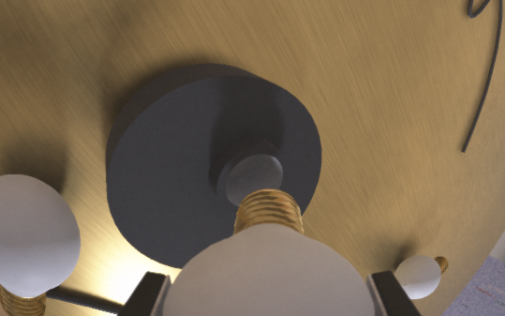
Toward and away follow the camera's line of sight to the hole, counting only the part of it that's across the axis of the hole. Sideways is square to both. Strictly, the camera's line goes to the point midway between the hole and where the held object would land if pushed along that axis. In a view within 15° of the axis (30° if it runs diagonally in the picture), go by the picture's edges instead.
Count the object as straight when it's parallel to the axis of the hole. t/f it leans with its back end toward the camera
true
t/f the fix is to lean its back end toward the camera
false
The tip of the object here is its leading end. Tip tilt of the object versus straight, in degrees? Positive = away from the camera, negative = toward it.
+19.7°
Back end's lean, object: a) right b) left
b
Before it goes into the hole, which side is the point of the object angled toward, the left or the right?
It's angled toward the right.
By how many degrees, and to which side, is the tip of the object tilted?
20.5° to the right
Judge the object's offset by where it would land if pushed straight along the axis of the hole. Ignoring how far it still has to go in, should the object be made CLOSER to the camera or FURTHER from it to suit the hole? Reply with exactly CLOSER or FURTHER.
CLOSER
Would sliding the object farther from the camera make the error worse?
Yes
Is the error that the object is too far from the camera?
Yes
